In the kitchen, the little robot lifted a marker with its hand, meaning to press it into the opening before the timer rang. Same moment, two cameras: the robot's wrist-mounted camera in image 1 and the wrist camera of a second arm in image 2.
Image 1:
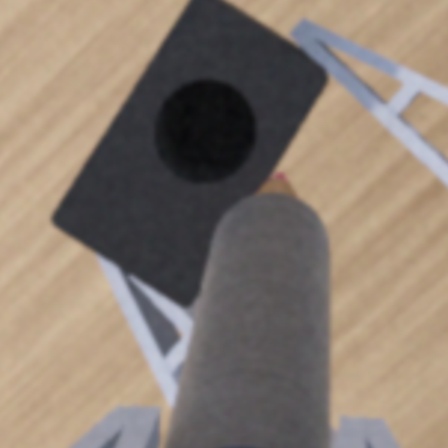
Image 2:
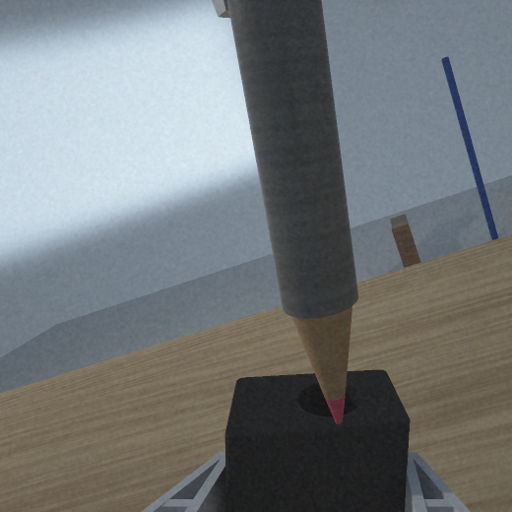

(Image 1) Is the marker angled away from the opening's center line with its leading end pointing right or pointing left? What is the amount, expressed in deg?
Right, 1 degree
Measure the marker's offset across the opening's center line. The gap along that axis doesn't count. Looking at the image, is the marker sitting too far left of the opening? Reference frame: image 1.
No
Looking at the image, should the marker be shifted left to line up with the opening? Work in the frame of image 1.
Yes
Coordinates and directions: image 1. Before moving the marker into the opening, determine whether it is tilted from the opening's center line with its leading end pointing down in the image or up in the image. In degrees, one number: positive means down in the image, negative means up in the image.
-10
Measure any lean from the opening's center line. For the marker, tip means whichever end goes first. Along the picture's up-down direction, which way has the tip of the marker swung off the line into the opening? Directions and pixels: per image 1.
Upward
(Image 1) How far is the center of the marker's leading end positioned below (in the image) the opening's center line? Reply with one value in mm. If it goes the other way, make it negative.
7
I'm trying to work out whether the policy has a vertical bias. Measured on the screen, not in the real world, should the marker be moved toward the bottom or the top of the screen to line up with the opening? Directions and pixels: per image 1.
Top
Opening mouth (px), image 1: [205, 131]
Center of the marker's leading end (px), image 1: [279, 176]
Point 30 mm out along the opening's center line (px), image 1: [190, 153]
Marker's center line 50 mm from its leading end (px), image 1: [265, 303]
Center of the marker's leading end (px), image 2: [339, 421]
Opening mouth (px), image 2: [330, 397]
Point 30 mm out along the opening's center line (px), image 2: [332, 294]
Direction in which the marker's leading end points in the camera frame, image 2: [0.11, 0.96, 0.26]
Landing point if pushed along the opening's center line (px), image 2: [338, 430]
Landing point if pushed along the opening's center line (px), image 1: [280, 174]
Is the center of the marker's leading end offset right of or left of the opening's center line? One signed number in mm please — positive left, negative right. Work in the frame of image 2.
-3
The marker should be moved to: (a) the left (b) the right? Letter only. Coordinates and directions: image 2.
a
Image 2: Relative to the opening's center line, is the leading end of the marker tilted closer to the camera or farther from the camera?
Farther
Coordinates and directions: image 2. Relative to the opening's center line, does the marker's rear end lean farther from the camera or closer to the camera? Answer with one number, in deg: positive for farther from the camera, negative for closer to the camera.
-6
